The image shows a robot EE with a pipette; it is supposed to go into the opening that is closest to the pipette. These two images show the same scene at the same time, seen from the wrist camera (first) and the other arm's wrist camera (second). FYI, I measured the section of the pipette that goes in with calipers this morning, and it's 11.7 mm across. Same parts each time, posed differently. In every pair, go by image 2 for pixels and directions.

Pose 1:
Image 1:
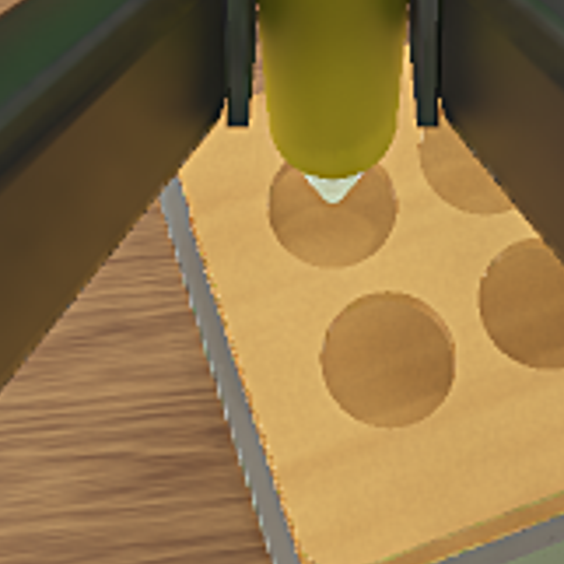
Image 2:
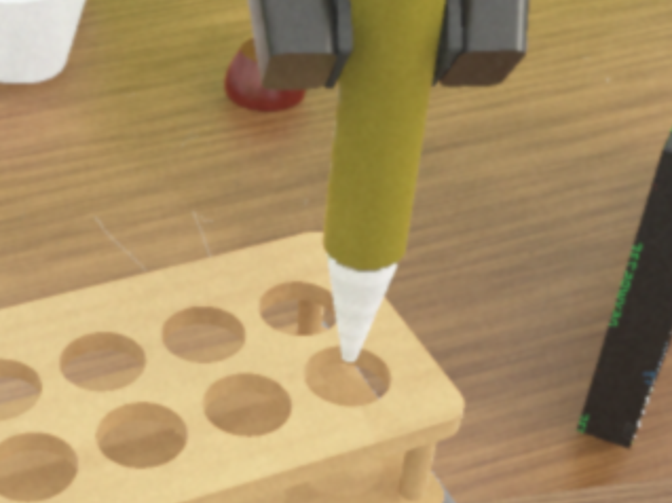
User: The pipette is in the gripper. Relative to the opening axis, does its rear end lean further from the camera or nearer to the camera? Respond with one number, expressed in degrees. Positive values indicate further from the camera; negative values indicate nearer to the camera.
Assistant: 0

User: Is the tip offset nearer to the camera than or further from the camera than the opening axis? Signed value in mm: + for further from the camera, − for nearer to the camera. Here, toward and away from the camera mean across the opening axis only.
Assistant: 0

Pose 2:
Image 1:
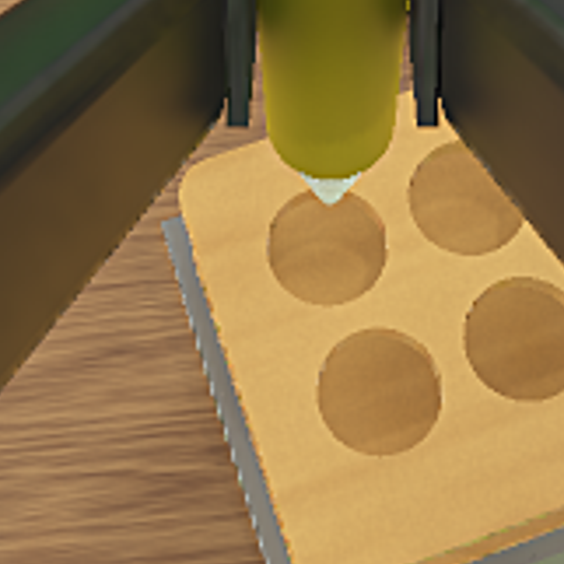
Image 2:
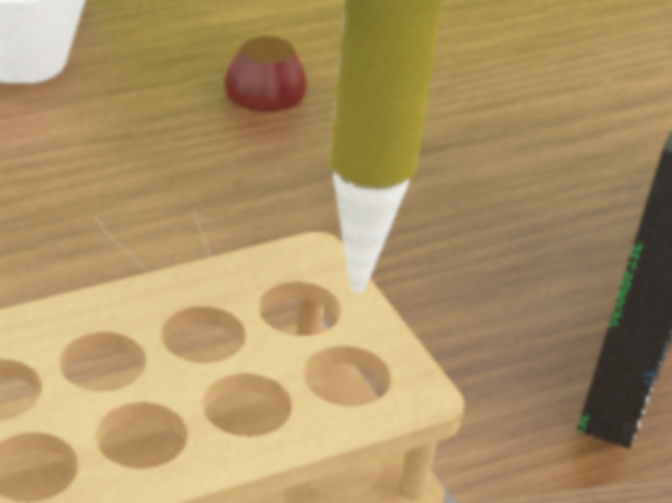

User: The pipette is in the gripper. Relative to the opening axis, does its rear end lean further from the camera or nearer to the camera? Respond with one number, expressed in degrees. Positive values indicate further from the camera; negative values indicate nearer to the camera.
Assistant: 0

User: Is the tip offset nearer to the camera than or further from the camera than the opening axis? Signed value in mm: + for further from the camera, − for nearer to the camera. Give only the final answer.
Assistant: 0

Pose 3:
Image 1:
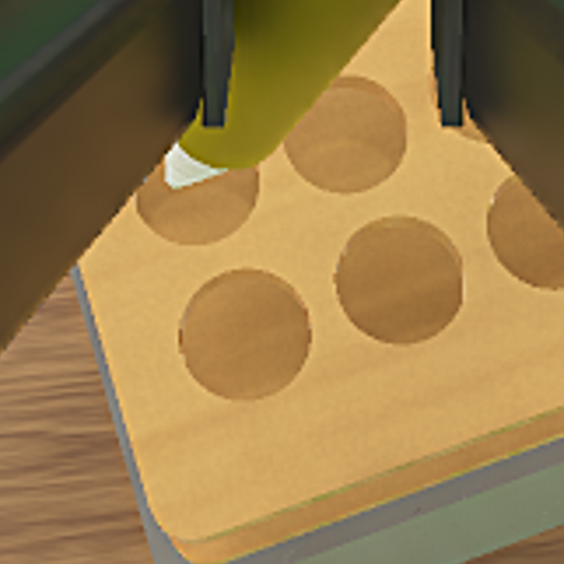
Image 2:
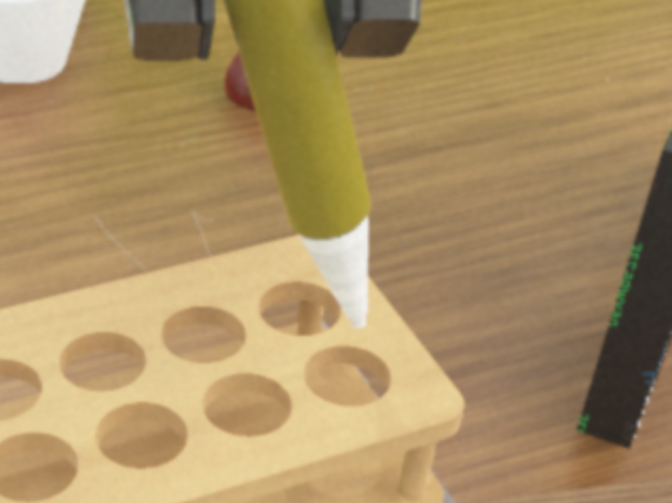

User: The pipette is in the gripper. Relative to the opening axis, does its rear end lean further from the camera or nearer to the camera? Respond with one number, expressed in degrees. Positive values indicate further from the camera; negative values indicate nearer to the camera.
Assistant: -3

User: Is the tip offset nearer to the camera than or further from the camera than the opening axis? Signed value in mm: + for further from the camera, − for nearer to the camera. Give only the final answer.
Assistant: 3
